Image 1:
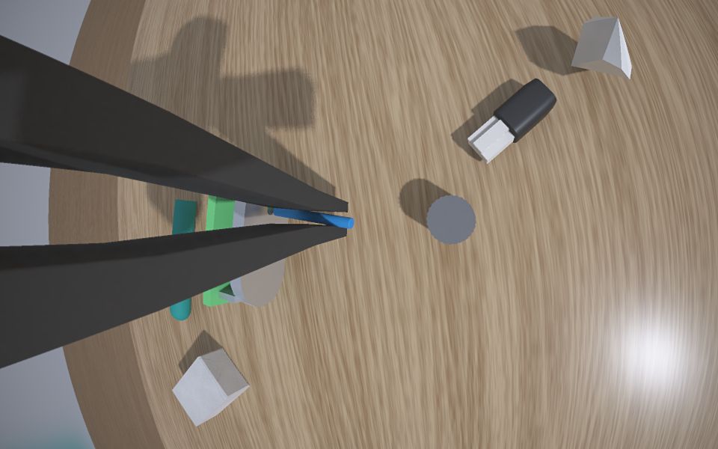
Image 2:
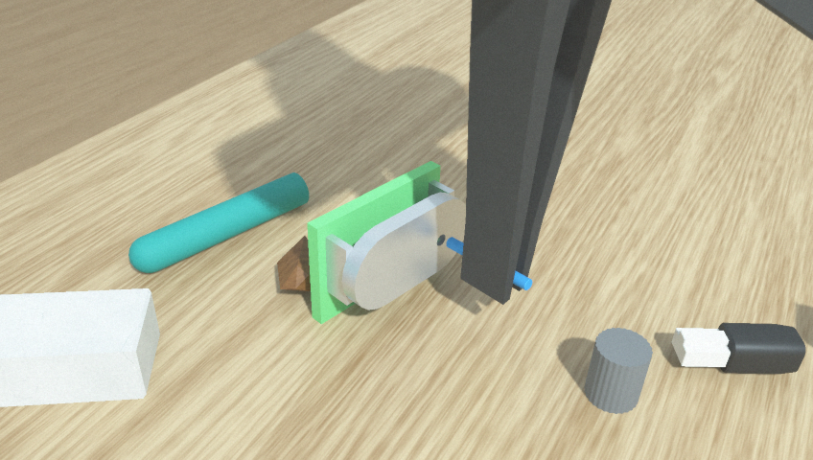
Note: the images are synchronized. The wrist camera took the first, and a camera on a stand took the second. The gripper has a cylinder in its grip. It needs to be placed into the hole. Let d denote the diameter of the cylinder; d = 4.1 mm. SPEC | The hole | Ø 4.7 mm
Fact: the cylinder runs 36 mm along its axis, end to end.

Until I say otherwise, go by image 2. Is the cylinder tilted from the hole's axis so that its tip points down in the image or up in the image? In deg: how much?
down, 1°
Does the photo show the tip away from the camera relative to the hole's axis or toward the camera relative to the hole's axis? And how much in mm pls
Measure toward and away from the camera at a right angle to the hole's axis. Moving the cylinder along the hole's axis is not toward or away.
toward, 1.3 mm
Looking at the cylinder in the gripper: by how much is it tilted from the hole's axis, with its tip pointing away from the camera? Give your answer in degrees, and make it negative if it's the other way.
+5
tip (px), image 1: (276, 210)
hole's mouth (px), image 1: (270, 209)
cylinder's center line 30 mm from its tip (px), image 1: (337, 221)
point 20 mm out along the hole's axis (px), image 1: (310, 213)
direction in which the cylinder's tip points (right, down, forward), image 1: [-0.89, -0.15, 0.44]
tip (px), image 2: (449, 241)
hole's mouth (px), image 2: (441, 240)
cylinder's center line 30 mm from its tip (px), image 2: (514, 277)
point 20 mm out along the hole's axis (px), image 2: (484, 264)
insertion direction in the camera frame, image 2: [-0.72, -0.42, 0.56]
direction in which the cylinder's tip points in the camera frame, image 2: [-0.68, -0.38, 0.63]
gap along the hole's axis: 4.3 mm
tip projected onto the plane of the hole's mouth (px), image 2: (440, 236)
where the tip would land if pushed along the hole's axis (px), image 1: (268, 210)
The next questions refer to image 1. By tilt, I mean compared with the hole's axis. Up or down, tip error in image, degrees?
Up 3°
